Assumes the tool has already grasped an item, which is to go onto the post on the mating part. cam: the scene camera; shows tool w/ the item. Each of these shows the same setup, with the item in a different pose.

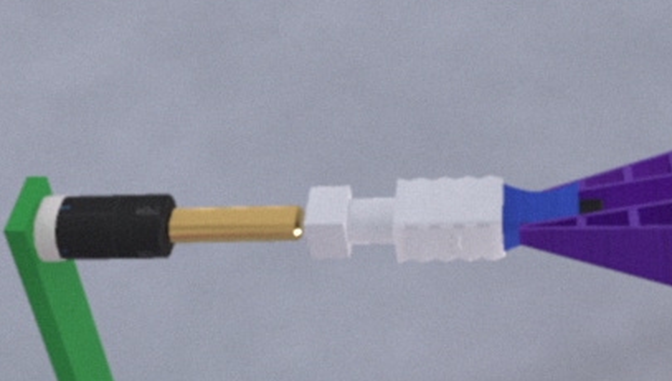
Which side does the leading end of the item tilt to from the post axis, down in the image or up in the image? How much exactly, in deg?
0 degrees
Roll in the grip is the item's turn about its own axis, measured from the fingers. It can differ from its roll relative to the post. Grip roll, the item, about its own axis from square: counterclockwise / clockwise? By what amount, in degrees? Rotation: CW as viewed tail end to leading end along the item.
Counterclockwise, 24 degrees
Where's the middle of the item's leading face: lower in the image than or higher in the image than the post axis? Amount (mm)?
Higher, 0.1 mm
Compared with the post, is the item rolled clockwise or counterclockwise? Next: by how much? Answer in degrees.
0 degrees
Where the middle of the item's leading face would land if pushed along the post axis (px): (302, 222)
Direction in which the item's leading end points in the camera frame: [-0.99, 0.04, 0.15]

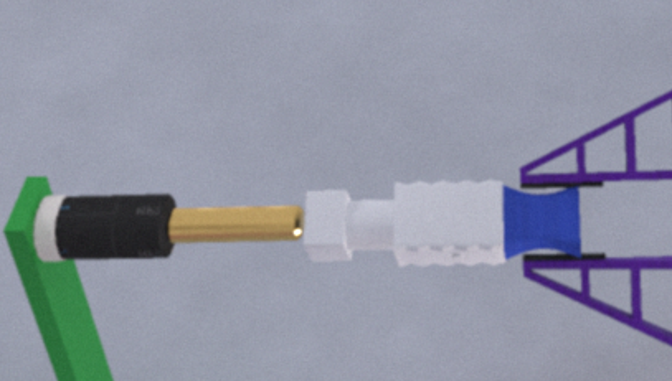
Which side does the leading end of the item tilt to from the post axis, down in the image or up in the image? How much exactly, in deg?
0 degrees
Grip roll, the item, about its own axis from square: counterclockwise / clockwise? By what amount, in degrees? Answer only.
Clockwise, 23 degrees
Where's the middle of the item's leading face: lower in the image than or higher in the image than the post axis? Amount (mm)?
Lower, 1.0 mm
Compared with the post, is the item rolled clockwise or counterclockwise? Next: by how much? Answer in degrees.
Counterclockwise, 27 degrees
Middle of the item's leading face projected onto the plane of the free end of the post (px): (299, 226)
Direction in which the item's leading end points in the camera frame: [-0.99, 0.04, 0.14]

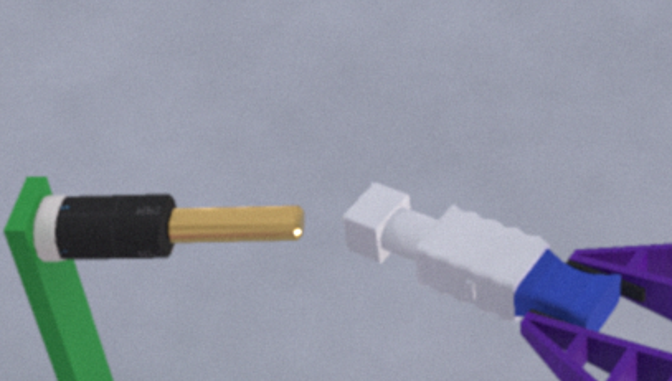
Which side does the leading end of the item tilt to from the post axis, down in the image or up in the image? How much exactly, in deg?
Up, 20 degrees
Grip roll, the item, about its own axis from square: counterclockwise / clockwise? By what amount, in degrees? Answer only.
0 degrees
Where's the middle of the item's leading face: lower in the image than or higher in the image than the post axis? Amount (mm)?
Higher, 1.5 mm
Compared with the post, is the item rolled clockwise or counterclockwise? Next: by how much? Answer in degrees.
0 degrees
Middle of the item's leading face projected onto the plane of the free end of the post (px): (301, 217)
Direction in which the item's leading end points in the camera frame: [-0.83, -0.27, 0.49]

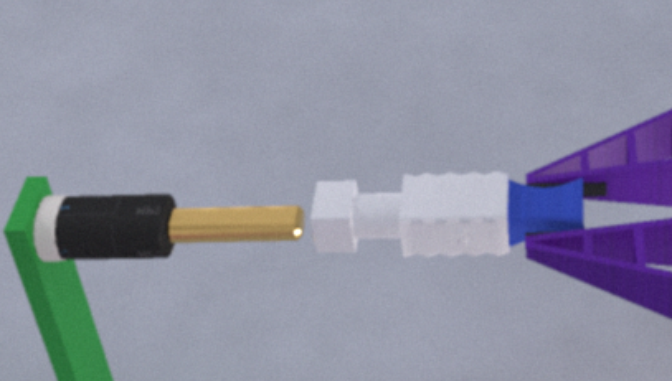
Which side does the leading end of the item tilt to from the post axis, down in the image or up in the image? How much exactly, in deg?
0 degrees
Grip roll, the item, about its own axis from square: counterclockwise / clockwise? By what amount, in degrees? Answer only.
0 degrees
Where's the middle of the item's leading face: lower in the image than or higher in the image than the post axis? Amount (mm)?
Higher, 1.5 mm
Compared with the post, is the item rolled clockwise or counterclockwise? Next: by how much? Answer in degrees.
0 degrees
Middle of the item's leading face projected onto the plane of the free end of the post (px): (304, 217)
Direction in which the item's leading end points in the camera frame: [-0.99, 0.03, 0.14]
